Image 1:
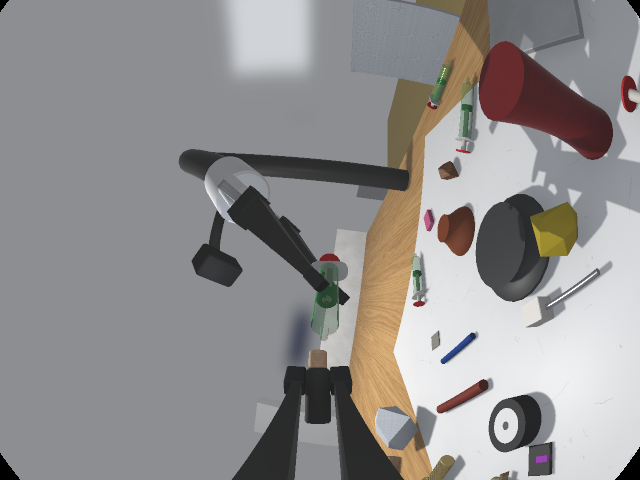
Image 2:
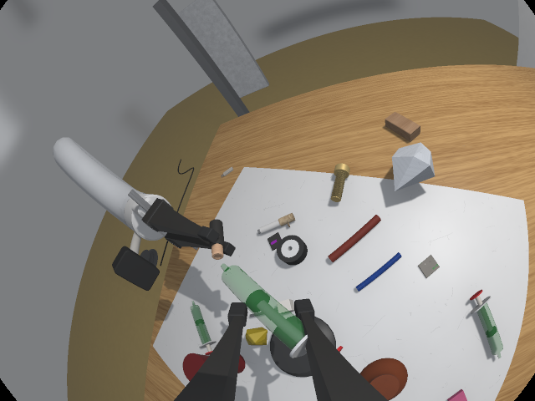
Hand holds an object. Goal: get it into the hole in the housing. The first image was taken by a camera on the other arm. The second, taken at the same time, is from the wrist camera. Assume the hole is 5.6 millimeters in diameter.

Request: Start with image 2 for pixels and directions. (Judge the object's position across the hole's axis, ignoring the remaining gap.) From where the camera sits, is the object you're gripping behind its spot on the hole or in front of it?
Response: Behind
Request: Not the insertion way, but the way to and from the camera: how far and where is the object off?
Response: 1.2 mm too far from the camera
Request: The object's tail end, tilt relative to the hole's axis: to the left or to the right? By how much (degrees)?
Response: right, 26 deg
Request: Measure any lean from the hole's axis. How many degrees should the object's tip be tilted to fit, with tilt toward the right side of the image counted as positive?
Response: 26°
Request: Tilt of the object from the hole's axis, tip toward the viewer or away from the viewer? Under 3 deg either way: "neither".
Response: away
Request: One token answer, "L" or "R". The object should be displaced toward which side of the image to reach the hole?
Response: L
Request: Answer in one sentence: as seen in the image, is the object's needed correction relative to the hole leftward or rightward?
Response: Its needed correction is leftward.
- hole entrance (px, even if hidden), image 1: (317, 351)
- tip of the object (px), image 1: (323, 338)
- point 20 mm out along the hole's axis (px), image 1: (317, 316)
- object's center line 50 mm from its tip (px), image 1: (327, 291)
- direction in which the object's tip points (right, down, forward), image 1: [-0.07, 0.29, -0.95]
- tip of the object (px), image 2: (223, 265)
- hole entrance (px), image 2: (217, 256)
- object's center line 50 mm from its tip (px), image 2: (266, 309)
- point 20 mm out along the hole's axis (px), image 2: (219, 278)
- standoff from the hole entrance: 8.1 mm
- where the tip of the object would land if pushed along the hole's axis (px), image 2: (222, 257)
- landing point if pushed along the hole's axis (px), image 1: (323, 352)
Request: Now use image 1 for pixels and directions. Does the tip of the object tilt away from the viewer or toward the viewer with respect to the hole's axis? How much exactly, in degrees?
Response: toward, 30 deg
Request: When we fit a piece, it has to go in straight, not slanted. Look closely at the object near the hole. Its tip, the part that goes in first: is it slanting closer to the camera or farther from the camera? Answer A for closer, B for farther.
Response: A
